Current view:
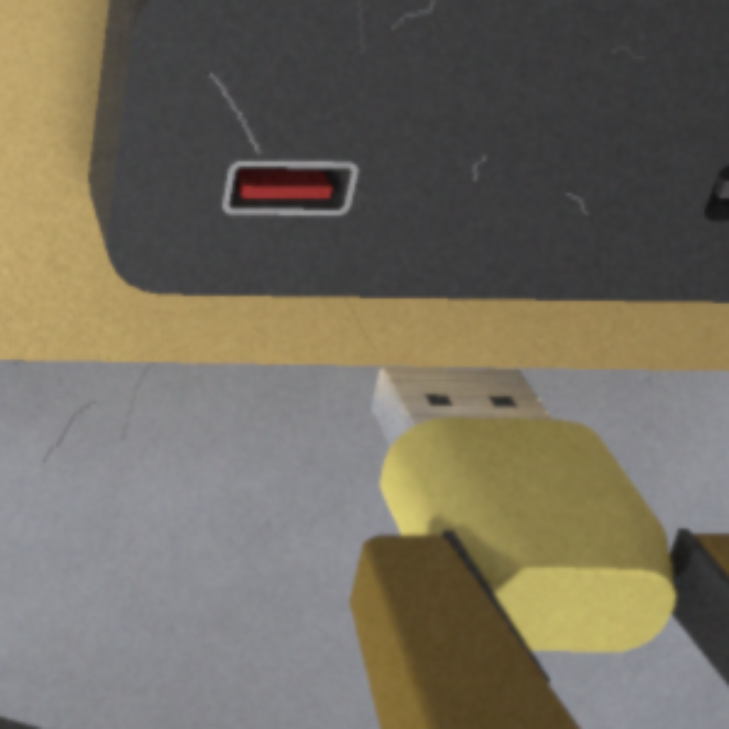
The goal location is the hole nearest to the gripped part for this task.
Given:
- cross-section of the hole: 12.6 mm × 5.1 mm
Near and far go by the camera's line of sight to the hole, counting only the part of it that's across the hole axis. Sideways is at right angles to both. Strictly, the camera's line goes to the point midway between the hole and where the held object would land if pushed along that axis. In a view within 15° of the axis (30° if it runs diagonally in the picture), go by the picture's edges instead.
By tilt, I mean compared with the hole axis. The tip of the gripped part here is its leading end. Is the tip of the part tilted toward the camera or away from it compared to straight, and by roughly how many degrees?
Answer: Away from the camera, 2°
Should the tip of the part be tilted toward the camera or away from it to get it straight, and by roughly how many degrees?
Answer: Toward the camera, 2°
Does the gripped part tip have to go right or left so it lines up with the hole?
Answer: left
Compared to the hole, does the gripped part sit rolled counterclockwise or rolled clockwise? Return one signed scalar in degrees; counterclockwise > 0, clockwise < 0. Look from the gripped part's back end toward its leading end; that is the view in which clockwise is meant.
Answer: 0
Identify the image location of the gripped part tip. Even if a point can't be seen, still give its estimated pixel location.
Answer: (443, 388)
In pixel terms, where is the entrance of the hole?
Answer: (289, 188)
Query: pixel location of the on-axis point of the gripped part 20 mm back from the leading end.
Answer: (523, 523)
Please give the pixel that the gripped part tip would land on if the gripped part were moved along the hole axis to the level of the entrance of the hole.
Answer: (326, 184)
